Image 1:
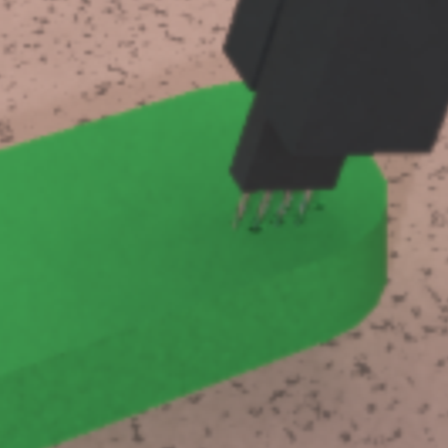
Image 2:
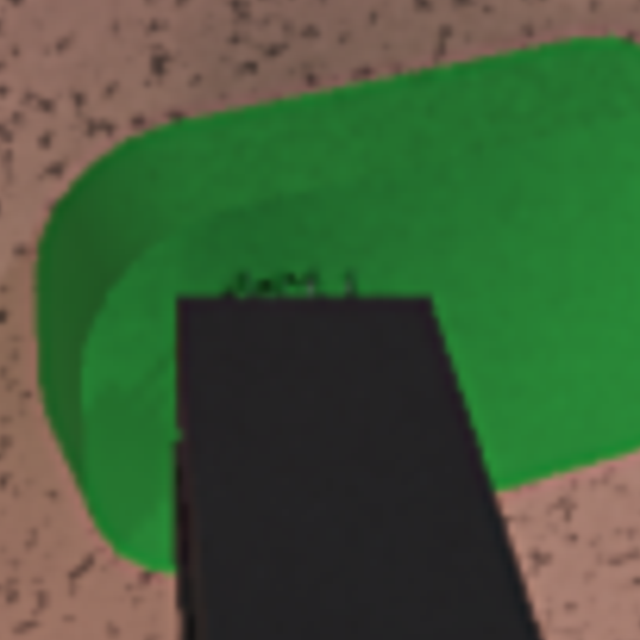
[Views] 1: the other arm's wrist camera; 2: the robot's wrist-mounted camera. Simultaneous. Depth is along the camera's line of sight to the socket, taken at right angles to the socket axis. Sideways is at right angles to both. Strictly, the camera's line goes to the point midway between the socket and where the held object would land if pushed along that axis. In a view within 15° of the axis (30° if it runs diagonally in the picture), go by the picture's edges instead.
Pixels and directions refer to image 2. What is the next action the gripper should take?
Swing the held item's back end 14° right and 12° to the far side, pivoting on its tip. Twist it 2° counterclockwise, as seen from its back end. Move the held item 3.7 mm left. Then slide it straight in.
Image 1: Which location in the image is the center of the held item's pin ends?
[266, 225]
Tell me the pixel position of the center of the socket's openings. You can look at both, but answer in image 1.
[287, 216]
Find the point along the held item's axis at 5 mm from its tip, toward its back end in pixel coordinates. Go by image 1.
[279, 187]
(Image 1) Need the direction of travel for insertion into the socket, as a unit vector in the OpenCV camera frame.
[-0.02, 0.82, 0.57]
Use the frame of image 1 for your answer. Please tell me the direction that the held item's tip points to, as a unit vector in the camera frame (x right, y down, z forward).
[-0.32, 0.83, 0.46]
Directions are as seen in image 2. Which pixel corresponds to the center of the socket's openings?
[246, 293]
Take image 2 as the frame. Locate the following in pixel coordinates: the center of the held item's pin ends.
[296, 276]
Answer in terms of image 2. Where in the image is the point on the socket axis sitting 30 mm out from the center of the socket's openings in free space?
[451, 601]
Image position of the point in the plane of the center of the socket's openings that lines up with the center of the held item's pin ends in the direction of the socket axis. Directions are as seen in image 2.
[288, 264]
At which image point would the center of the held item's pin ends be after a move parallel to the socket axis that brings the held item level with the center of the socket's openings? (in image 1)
[266, 235]
